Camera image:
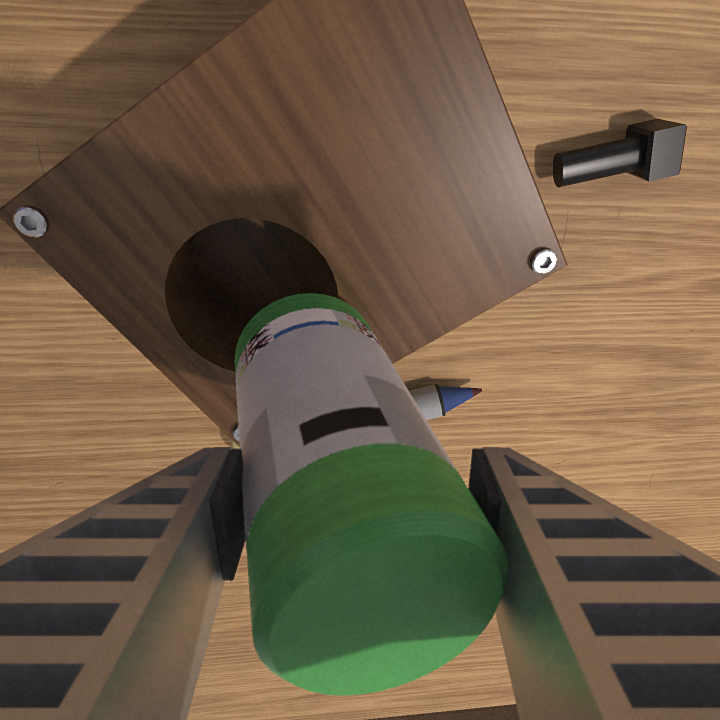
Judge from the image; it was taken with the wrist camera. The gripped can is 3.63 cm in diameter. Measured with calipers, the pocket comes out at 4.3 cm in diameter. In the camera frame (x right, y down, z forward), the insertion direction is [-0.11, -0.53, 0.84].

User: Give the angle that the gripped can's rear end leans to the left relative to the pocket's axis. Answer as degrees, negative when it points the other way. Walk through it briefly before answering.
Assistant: Leading end at (306, 355)
50 mm back along its center line: (347, 485)
If it were straight, that would be at (308, 499)
The difference has a component of 37.4 px to the right
At about 5.56 px/mm, that's 37.4 / 5.56 = 6.7 mm
Its rear end leans asin(6.7 / 50) = 8° that way, so its leading end points to the left
Final answer: -8

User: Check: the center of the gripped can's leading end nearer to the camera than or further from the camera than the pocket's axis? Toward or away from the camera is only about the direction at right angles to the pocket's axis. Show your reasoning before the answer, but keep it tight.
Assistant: Leading end at (306, 355), pocket at (254, 303)
Gap along the axis ≈ 4.8 mm
Pushed straight in, it lands at (305, 346)
Its miss has a component of 38.9 px further from the camera
Scale that way ≈ 3.4 px/mm
Offset = 38.9 / 3.4 = 11.4 mm
Final answer: further

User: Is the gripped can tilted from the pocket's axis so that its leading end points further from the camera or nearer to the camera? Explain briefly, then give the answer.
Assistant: Leading end at (306, 355)
50 mm back along its center line: (347, 485)
If it were straight, that would be at (308, 499)
The difference has a component of 13.0 px nearer to the camera
At about 4.05 px/mm, that's 13.0 / 4.05 = 3.2 mm
Its rear end leans asin(3.2 / 50) = 4° that way, so its leading end points further from the camera
Final answer: further

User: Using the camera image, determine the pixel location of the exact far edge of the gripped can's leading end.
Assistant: (301, 407)

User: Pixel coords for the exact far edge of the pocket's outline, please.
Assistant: (251, 374)

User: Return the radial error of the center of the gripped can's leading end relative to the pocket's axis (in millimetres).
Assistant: 18.2

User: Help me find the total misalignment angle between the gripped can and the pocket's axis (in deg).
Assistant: 9
